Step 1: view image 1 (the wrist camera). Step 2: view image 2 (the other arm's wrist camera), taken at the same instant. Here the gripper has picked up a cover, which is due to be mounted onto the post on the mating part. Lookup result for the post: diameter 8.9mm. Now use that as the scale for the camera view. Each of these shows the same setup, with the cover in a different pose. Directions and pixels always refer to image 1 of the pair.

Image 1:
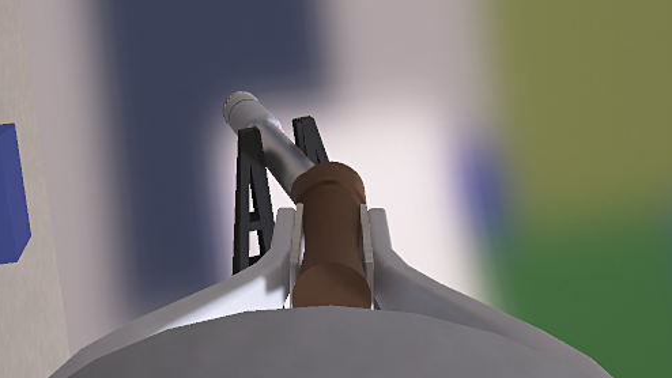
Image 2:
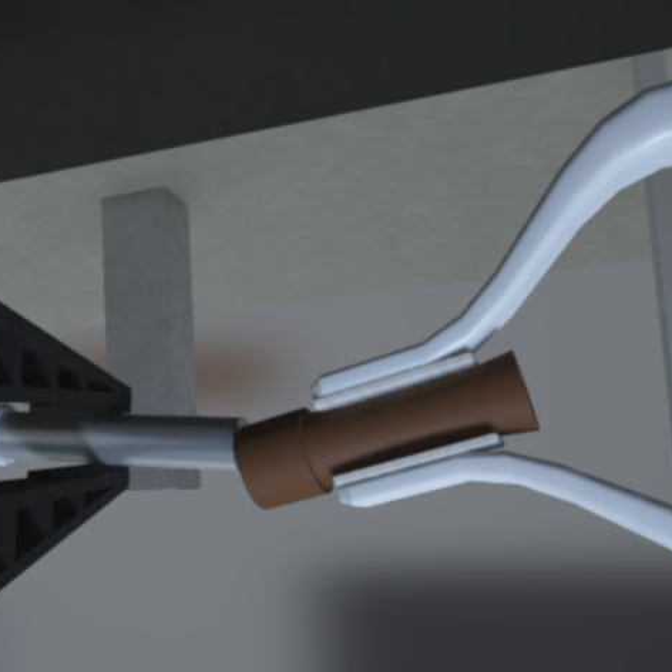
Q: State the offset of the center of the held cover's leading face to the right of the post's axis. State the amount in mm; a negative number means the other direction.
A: 3.8

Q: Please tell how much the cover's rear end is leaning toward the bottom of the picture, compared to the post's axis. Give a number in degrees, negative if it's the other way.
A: 2.5

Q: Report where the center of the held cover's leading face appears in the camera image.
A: (331, 192)

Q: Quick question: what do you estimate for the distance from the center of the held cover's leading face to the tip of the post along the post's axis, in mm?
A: 2.2

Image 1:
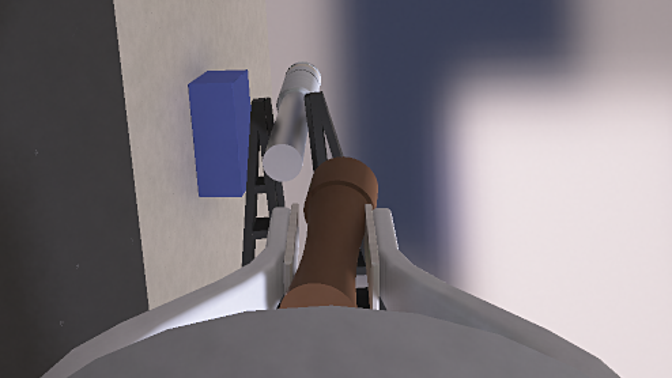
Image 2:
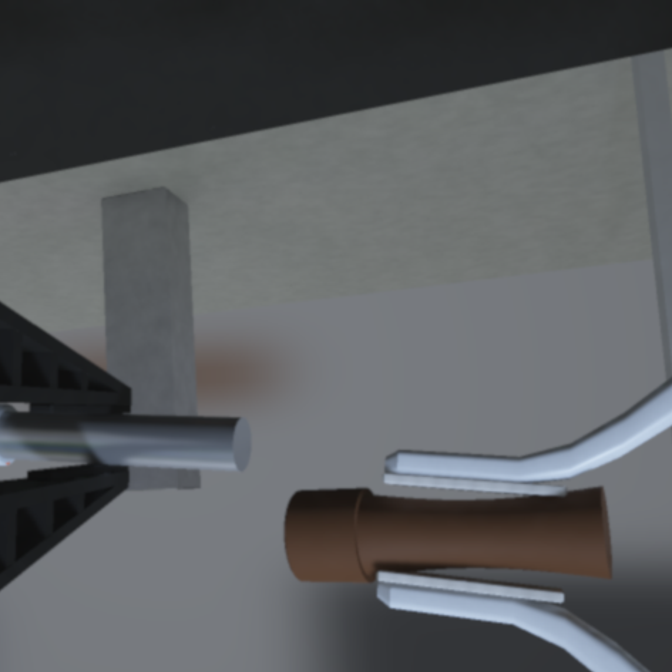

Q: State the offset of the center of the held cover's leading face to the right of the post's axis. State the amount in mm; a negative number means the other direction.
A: 13.9

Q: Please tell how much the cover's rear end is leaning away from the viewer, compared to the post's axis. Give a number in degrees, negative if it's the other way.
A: 6.1

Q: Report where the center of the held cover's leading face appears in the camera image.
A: (344, 186)

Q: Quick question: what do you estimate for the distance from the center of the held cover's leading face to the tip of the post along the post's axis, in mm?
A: 10.8

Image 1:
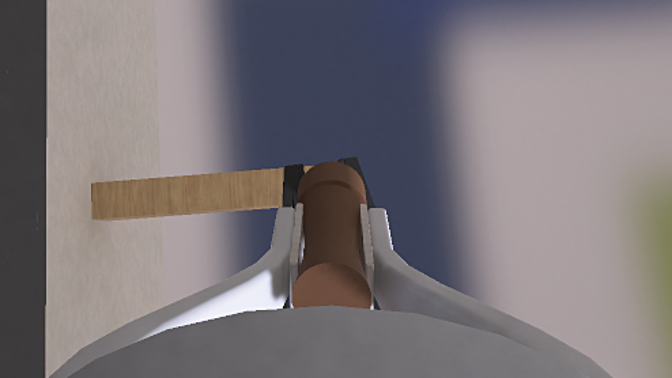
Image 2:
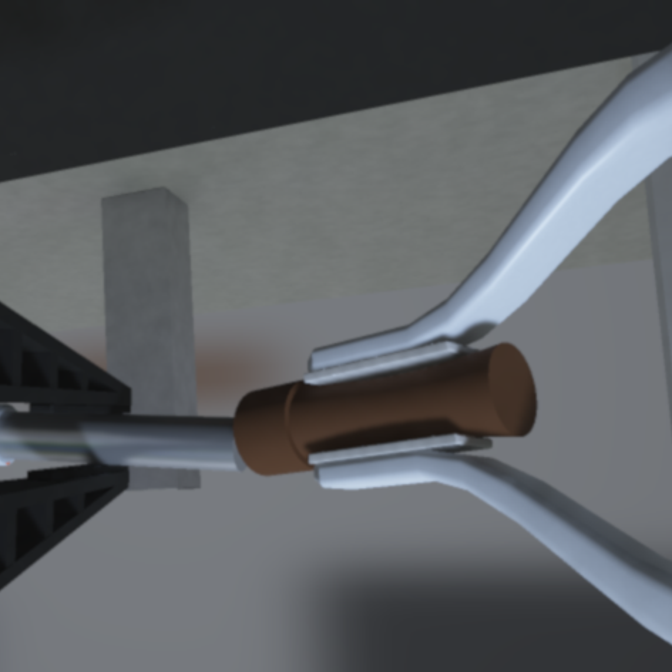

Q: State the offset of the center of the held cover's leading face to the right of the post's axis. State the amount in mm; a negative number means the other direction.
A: -1.9

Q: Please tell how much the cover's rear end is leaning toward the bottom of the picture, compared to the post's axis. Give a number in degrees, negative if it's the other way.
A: 24.3

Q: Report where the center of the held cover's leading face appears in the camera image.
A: (331, 192)

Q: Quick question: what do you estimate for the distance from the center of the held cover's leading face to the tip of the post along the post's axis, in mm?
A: 3.5

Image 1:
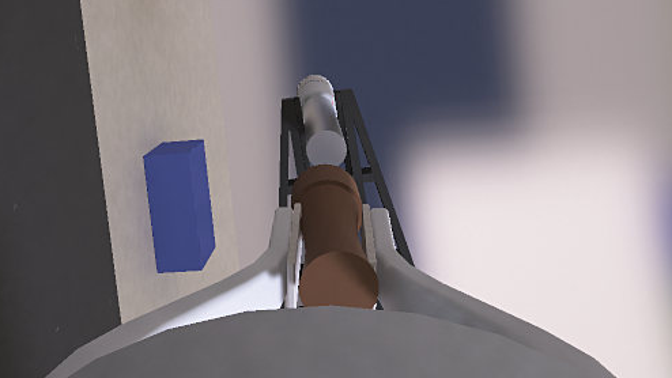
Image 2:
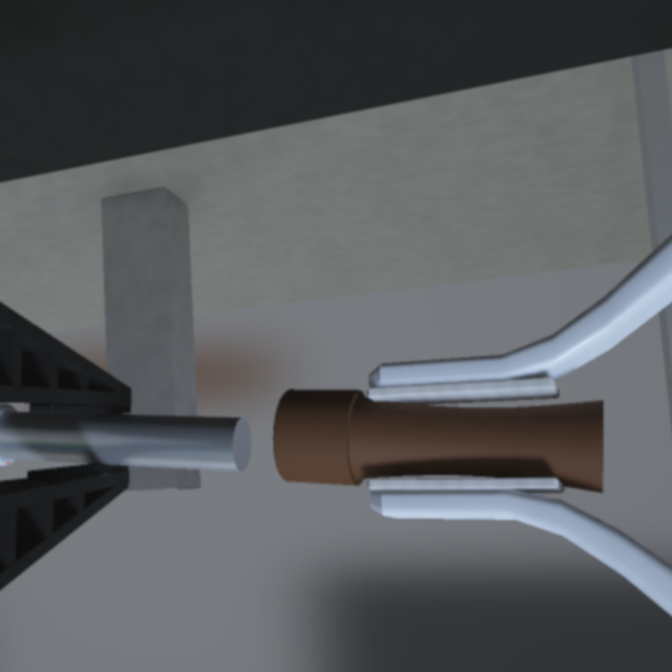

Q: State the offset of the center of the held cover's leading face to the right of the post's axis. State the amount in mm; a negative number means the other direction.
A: -2.1

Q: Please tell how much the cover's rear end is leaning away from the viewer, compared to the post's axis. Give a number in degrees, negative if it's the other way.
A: 1.6

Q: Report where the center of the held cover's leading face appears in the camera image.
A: (324, 195)

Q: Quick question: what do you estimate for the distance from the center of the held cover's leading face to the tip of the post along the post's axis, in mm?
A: 9.8

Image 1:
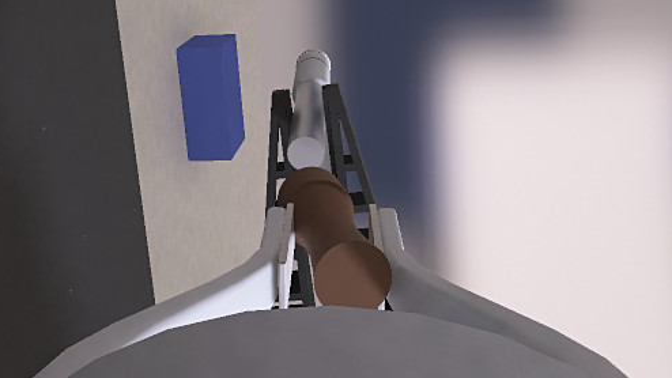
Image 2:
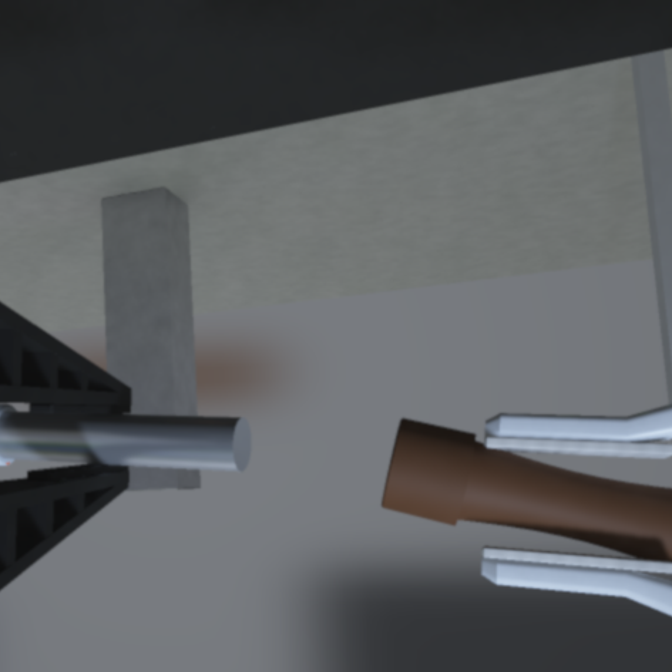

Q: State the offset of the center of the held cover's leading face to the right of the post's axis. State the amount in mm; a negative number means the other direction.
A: 1.8

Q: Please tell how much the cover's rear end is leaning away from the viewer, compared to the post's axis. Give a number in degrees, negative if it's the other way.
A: -10.4

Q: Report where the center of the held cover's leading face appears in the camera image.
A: (310, 198)

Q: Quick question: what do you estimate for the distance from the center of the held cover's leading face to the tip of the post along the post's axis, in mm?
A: 24.0
